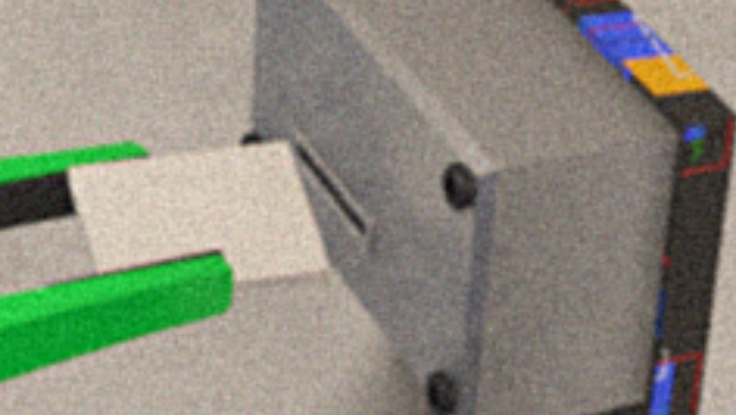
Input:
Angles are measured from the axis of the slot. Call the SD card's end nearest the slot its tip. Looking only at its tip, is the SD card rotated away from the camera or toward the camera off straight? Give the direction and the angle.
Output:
Toward the camera, 6°

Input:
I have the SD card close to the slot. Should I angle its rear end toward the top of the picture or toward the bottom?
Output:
Bottom

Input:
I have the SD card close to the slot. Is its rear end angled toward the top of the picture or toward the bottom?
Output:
Top

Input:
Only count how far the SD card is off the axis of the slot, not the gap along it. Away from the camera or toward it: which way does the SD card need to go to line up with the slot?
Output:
away

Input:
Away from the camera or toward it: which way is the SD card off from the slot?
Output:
toward

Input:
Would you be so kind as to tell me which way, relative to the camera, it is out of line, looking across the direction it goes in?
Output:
Toward the camera

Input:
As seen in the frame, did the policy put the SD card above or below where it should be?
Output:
Below
